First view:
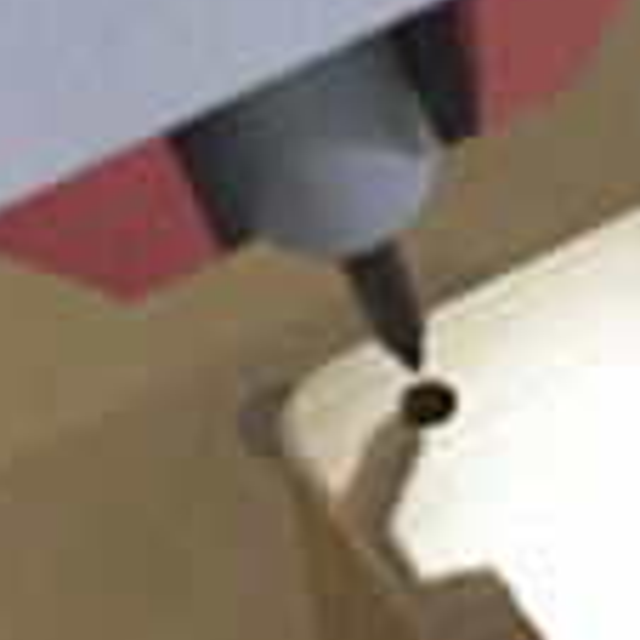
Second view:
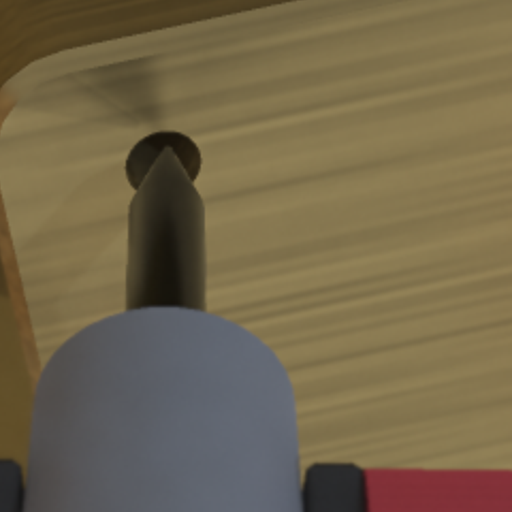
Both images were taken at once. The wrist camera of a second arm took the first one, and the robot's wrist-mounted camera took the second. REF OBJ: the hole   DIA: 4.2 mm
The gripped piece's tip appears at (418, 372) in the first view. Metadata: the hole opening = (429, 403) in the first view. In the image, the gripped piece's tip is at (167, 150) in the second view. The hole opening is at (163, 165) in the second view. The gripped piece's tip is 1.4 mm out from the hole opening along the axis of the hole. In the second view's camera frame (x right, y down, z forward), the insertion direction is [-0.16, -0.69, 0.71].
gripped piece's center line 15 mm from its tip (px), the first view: (365, 243)
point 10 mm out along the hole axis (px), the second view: (197, 269)
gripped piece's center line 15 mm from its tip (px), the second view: (165, 320)
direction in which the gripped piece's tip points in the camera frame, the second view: [0.02, -0.70, 0.71]
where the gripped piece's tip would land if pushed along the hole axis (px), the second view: (163, 137)
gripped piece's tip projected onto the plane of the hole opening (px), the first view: (419, 385)
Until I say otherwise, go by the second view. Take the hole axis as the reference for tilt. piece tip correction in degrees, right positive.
-10
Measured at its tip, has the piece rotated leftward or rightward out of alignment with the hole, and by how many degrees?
Rightward, 10°
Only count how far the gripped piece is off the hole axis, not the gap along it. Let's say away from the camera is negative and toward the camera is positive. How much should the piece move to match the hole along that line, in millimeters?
-2 mm
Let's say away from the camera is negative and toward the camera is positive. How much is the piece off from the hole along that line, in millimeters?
+2 mm
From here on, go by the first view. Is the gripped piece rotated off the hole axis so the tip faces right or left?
right
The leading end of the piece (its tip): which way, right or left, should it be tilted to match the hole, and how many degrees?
Left, 10°
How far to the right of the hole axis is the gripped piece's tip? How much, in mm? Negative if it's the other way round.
-1
